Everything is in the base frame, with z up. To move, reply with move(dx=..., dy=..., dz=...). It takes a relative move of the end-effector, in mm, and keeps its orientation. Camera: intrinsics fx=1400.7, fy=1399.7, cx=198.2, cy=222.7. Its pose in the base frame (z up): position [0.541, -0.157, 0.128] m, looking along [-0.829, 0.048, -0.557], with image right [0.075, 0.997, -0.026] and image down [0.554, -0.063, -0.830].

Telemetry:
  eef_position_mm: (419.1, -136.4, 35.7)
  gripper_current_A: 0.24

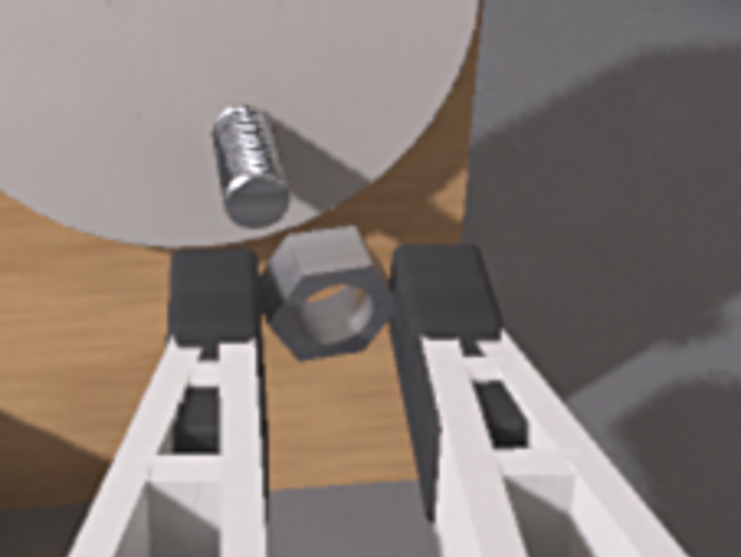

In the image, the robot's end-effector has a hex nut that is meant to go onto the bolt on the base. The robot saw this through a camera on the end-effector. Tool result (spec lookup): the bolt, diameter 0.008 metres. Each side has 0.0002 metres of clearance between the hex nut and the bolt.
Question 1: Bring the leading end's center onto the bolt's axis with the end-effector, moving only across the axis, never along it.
move(dx=0.0, dy=-5.4, dz=1.9)
